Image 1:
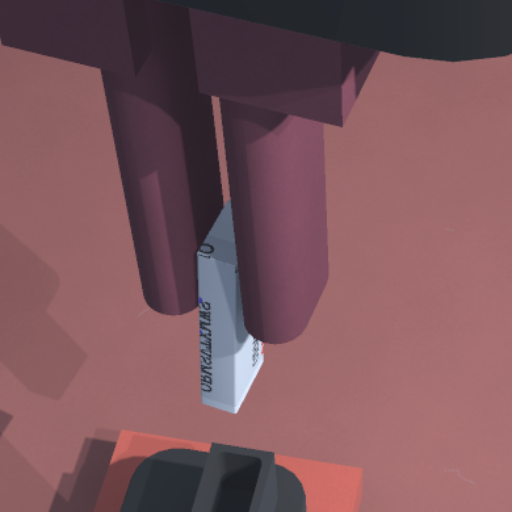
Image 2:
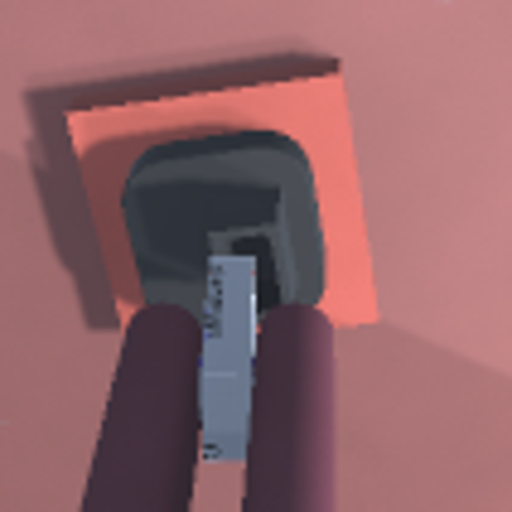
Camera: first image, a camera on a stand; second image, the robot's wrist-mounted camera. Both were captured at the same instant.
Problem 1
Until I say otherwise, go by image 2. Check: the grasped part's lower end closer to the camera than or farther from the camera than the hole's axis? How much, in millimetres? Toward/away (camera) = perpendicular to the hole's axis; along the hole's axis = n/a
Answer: 8.5 mm closer
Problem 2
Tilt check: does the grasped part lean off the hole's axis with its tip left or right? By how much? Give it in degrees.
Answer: 2° left
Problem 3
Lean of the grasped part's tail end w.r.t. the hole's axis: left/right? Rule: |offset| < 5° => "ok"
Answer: ok
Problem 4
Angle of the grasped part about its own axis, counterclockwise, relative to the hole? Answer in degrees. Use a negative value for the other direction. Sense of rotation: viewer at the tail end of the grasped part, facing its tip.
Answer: -9
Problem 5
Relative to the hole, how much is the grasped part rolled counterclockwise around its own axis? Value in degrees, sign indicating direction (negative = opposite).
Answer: -9
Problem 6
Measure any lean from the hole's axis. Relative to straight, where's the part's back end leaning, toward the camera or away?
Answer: It's leaning toward the camera.
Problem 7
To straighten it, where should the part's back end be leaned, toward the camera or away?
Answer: It should be leaned away from the camera.
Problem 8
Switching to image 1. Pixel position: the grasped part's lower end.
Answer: [232, 381]
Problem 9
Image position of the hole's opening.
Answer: [231, 487]
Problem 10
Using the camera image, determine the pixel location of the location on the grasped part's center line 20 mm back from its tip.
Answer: [232, 312]
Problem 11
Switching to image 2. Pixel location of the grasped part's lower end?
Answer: [233, 293]
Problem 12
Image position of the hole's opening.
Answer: [252, 275]
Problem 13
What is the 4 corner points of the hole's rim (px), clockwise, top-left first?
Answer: [219, 240], [269, 233], [283, 309], [235, 315]
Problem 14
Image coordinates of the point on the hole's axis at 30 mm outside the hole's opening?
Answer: [242, 359]
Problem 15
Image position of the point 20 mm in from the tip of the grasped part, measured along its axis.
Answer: [230, 349]
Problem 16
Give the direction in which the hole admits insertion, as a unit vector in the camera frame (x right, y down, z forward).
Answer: [0.00, -0.49, 0.87]
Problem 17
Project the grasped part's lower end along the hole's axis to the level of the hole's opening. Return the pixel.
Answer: [241, 233]
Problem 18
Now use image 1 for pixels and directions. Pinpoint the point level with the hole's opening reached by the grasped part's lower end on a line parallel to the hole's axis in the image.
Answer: [240, 450]
